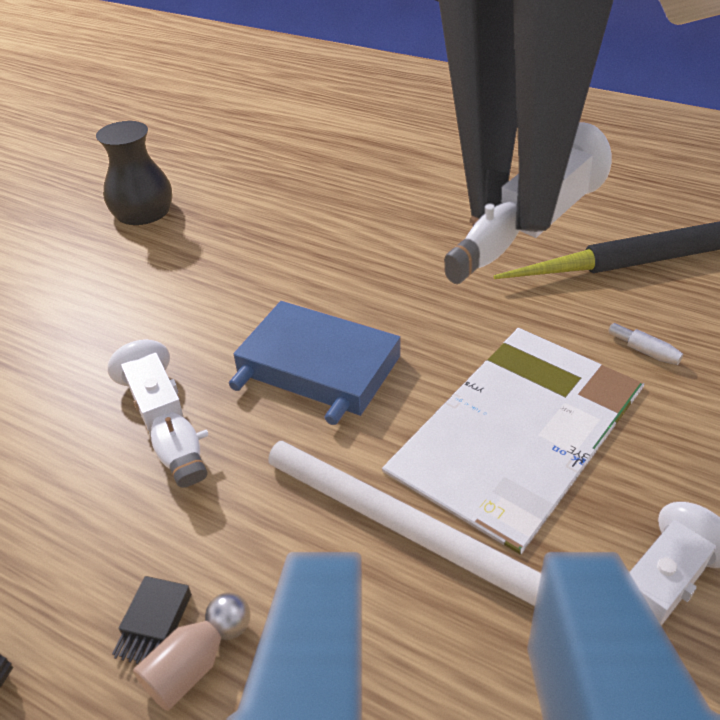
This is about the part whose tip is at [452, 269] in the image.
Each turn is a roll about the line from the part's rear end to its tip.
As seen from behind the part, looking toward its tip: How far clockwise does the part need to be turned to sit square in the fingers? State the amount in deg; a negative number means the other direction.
27.7
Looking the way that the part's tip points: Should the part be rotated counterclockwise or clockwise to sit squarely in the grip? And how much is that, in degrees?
Clockwise, 27.7 degrees
